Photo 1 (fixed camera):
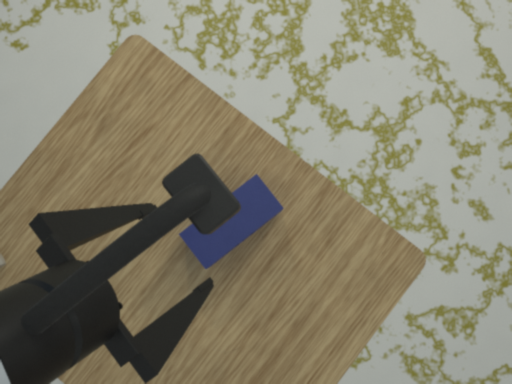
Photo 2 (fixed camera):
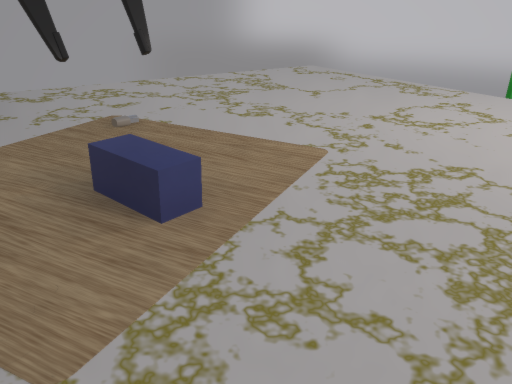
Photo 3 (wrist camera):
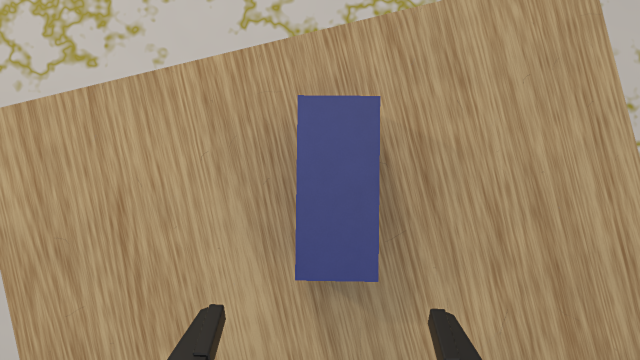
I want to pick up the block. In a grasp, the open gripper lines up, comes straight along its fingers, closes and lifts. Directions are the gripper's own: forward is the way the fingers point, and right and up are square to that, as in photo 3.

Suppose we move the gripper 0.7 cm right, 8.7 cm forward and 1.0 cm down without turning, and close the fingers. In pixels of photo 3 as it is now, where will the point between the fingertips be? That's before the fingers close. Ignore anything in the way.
(340, 209)

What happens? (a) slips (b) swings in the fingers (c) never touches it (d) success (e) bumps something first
d

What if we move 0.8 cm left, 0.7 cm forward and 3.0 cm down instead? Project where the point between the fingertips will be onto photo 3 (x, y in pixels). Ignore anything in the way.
(306, 352)

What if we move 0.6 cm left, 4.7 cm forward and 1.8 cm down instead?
(313, 266)
